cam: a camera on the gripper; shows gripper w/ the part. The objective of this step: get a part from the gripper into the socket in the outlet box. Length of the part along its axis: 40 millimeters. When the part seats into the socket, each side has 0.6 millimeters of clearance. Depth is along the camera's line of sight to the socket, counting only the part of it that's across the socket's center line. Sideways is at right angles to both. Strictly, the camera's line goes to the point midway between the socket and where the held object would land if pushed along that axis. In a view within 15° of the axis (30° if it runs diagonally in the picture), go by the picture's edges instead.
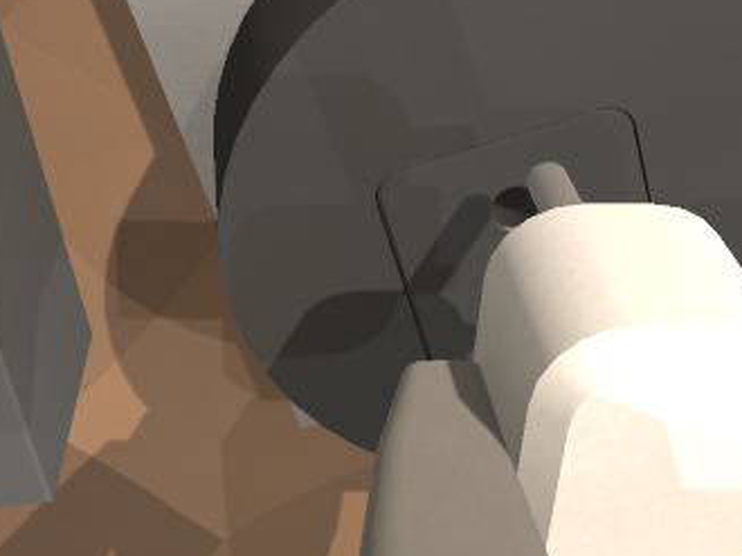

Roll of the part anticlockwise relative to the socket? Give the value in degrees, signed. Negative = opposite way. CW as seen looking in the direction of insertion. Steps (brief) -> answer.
Across its tip, its midline runs from [515, 249] to [552, 249]
Matched to the socket, that would run from [516, 254] to [552, 244]
So it's rolled about 19° clockwise
Final answer: -19

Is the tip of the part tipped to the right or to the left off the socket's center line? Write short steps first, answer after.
Tip at [534, 249]
30 mm back along its center line: [615, 438]
If it were straight, that would be at [625, 434]
The difference has a component of 9.9 px to the left
At about 11.38 px/mm, that's 9.9 / 11.38 = 0.9 mm
Its rear end leans asin(0.9 / 30) = 2° that way, so its tip points to the right
Final answer: Right

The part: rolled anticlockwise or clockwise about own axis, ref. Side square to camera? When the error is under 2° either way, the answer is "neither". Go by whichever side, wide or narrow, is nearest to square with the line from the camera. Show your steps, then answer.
Across its tip, its midline runs from [515, 249] to [552, 249]
Square to the camera, that would run from [516, 256] to [551, 242]
So it's rolled about 26° clockwise
Final answer: Clockwise

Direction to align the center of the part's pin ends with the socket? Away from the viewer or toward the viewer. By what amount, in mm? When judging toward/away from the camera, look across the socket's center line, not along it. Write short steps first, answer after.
Tip at [534, 249], socket at [532, 270]
Gap along the axis ≈ 9.1 mm
Pushed straight in, it lands at [513, 207]
Its miss has a component of 65.3 px toward the viewer
Scale that way ≈ 6.73 px/mm
Offset = 65.3 / 6.73 = 9.7 mm
Final answer: Away, 9.7 mm

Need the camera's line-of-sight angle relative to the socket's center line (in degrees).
38°

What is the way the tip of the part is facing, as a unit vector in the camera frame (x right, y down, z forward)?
[0.01, -0.46, 0.89]
